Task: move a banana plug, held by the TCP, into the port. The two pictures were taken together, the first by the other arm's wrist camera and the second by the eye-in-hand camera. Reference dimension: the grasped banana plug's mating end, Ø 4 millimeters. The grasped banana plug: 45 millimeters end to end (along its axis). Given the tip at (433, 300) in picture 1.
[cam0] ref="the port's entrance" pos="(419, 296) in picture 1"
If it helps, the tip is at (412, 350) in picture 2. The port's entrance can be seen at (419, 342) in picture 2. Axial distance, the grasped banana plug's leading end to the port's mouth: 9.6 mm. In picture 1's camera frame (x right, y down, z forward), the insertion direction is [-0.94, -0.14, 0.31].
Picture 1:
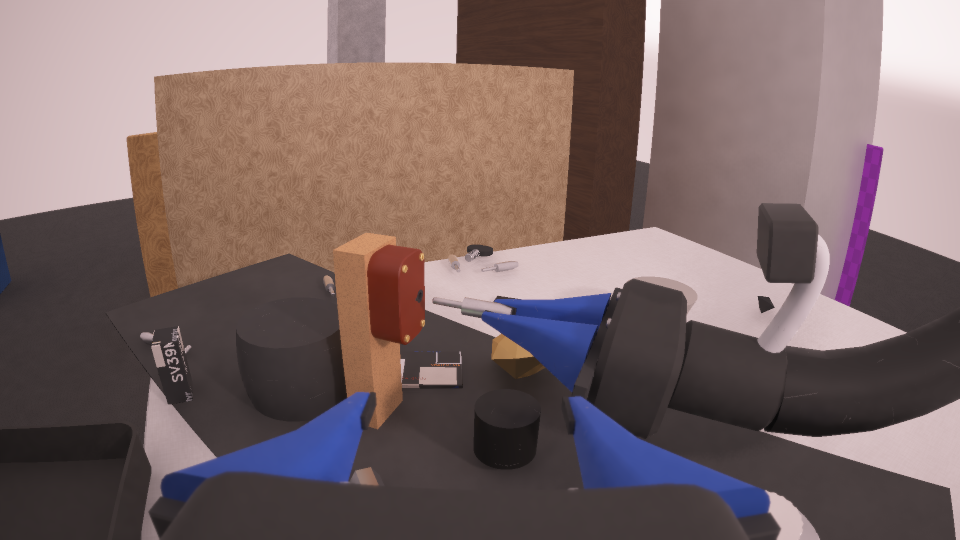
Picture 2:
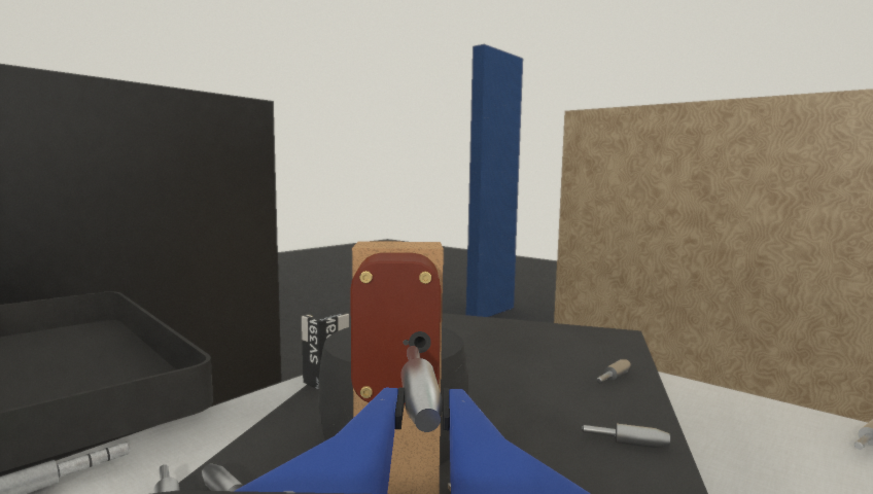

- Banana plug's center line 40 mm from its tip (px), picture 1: (502, 312)
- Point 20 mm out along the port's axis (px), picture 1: (452, 302)
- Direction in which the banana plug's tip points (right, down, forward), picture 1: [-0.96, -0.16, 0.21]
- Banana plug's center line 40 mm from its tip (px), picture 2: (425, 410)
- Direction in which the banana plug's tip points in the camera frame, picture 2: [-0.13, -0.19, 0.97]
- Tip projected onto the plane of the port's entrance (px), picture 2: (412, 341)
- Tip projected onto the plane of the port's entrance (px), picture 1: (417, 297)
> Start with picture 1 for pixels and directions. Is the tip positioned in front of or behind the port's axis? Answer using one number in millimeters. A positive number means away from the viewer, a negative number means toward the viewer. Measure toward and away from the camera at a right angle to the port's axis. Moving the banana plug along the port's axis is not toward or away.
-2
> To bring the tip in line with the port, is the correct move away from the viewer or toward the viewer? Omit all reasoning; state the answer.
Away
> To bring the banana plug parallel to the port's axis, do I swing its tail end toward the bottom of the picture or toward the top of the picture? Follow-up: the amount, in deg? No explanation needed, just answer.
Up, 0.1 degrees
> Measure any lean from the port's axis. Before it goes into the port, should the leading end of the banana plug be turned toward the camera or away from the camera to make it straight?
away
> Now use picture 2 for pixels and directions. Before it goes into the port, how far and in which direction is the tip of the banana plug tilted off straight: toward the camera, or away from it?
2.9° toward the camera
